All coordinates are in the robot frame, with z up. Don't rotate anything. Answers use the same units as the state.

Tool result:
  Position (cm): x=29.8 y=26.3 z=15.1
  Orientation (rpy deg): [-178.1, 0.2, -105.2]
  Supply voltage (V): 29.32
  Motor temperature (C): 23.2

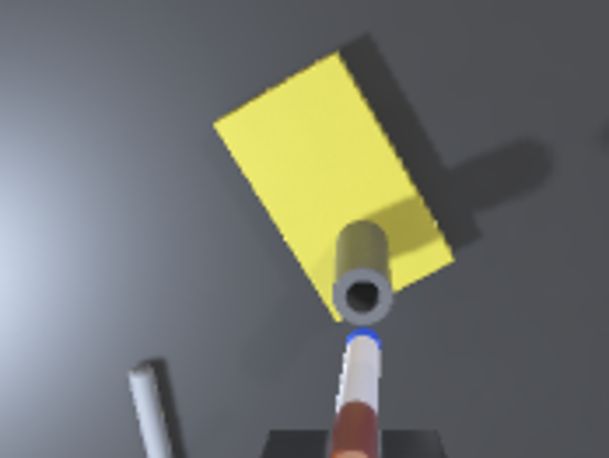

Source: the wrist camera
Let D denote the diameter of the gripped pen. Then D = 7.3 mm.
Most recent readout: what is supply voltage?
29.32 V

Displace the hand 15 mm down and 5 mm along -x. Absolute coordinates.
x=29.3 y=26.3 z=13.6
